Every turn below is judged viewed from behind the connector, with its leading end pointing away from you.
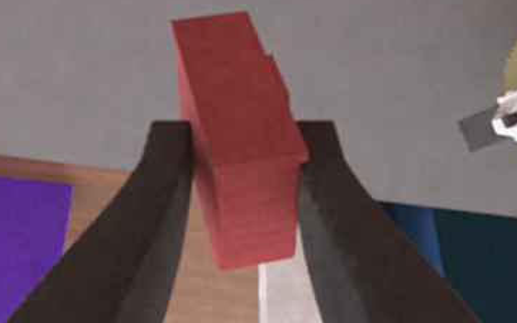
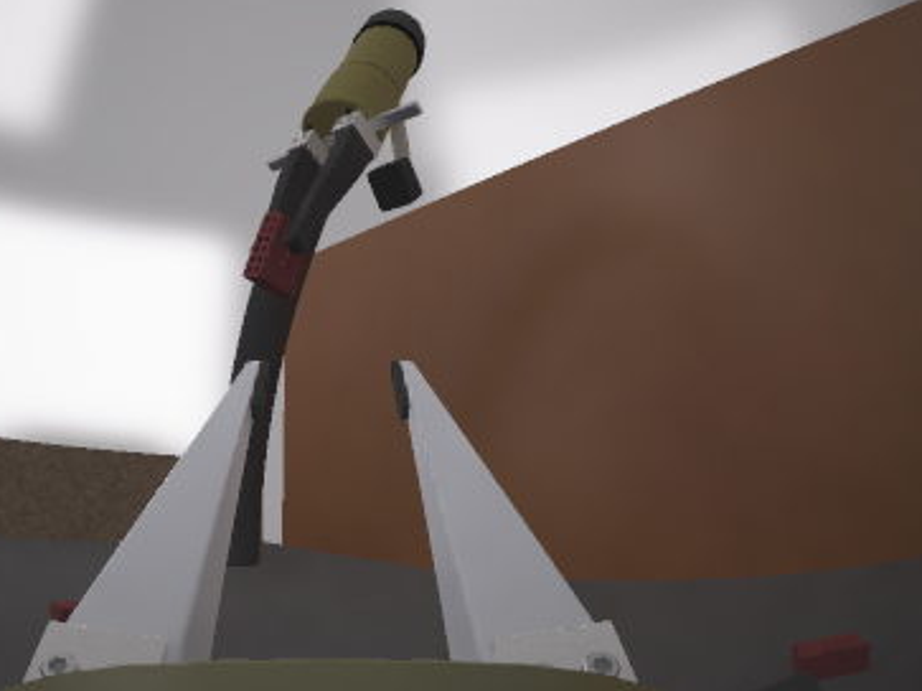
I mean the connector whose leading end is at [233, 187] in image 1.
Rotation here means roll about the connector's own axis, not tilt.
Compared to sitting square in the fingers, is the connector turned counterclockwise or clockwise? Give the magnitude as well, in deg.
13° counterclockwise

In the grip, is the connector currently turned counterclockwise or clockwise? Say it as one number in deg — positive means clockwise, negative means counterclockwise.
-13
